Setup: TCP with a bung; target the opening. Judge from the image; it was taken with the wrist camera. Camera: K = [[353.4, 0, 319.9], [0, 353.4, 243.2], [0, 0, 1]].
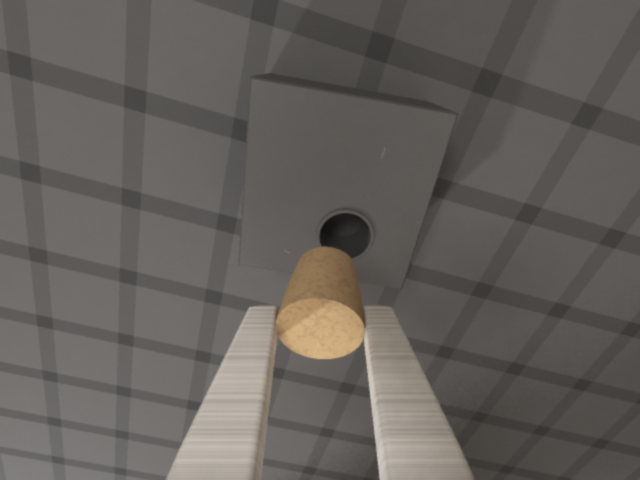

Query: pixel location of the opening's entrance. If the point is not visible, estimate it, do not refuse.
[345, 236]
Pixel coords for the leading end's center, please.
[326, 270]
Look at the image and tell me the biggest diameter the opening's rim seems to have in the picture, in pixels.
52
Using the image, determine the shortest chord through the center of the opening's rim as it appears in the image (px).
46
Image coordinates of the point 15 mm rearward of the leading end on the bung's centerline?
[322, 308]
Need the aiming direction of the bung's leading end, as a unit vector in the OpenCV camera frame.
[0.08, -0.57, 0.81]
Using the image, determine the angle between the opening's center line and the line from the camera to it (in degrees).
26.2
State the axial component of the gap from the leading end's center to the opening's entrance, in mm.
41
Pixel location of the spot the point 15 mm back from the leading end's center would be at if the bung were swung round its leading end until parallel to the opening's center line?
[325, 302]
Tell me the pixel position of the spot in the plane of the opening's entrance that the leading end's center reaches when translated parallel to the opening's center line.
[326, 215]
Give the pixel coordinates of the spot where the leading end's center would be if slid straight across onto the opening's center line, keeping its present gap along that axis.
[350, 297]
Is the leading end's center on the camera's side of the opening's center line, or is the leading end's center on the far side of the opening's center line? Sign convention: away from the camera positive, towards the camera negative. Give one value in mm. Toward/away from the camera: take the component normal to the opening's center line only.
-10
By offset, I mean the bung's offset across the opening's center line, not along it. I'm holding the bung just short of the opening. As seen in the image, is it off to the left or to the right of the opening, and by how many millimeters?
To the left, 7 mm
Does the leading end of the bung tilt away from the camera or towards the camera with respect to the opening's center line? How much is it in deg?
7.8° towards
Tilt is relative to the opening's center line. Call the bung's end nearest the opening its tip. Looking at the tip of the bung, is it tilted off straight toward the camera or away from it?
Toward
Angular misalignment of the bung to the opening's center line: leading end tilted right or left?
Right
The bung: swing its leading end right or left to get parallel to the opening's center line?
Left
